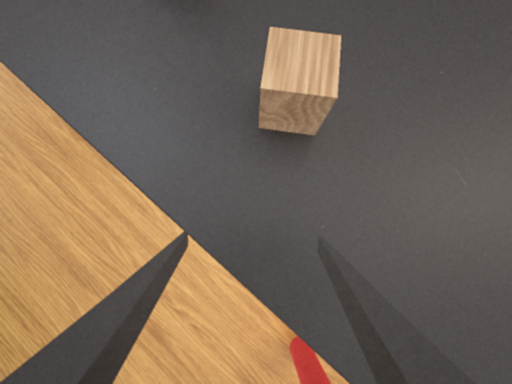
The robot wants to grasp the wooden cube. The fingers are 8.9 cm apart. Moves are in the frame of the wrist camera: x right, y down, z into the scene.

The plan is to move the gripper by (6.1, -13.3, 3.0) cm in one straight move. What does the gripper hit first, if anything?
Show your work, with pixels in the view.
Path of the gripper's tip: (253, 240) to (327, 71)
Height above the table: 3.5 cm to 3.5 cm
After 12.1 cm, a finger hits the wooden cube at (260, 87).
Answer: The wooden cube
